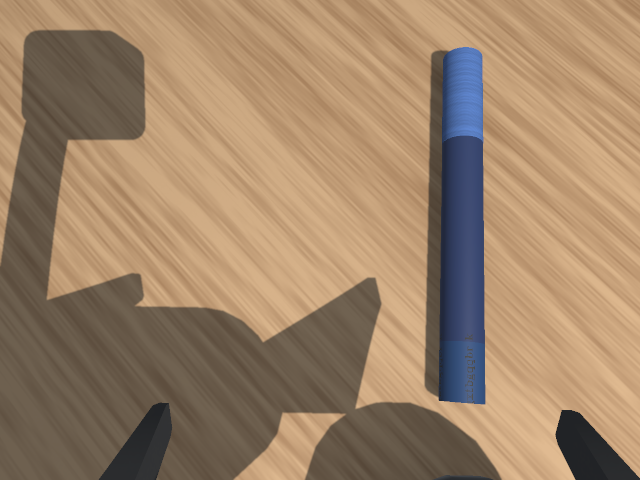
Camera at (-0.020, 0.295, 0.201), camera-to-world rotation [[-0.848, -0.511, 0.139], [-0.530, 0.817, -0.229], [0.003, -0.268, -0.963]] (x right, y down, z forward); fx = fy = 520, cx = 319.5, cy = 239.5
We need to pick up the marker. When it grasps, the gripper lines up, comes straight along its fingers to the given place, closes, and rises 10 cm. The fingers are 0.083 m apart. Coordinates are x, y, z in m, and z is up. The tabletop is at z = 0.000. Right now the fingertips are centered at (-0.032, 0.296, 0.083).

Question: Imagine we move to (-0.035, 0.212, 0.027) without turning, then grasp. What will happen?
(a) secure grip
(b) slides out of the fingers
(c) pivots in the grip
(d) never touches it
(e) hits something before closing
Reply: d

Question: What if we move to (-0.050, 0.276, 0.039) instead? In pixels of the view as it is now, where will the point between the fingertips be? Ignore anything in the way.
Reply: (436, 382)

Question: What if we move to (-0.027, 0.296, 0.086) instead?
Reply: (342, 404)
